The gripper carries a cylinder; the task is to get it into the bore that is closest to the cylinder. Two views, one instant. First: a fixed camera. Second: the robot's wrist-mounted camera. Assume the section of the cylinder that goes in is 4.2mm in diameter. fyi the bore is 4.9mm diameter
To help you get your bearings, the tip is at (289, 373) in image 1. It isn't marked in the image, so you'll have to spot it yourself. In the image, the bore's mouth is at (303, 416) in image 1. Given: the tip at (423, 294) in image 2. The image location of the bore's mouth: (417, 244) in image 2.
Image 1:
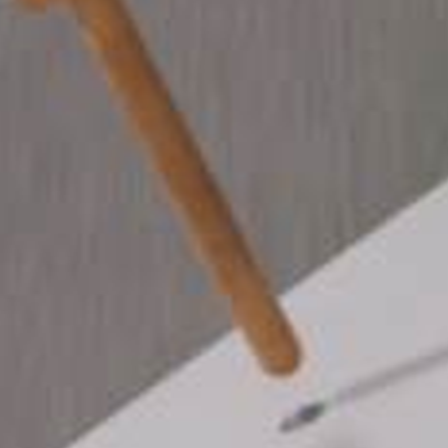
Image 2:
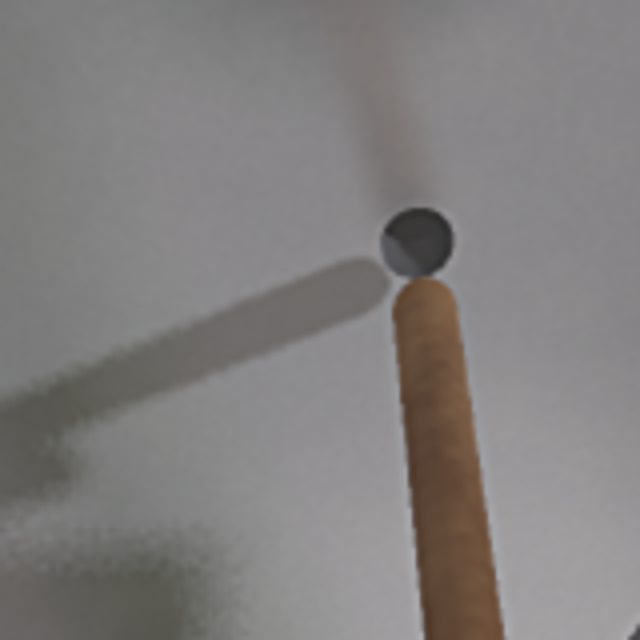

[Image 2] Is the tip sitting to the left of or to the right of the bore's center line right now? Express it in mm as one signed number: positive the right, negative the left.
-0.2
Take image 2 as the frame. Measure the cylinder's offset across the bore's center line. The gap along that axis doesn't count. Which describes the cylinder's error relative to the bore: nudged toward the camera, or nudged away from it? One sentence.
It's nudged away from the camera.
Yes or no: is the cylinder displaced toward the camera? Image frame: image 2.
No
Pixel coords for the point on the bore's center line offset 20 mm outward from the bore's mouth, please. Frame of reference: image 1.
(198, 231)
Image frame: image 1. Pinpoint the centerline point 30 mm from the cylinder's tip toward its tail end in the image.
(139, 86)
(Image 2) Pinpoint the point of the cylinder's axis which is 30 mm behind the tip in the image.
(461, 611)
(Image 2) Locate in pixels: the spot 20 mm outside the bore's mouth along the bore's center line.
(451, 429)
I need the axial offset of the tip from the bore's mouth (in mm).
3.9 mm
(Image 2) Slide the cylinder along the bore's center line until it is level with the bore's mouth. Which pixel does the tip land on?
(417, 261)
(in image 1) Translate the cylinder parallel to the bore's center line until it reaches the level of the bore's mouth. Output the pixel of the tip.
(309, 409)
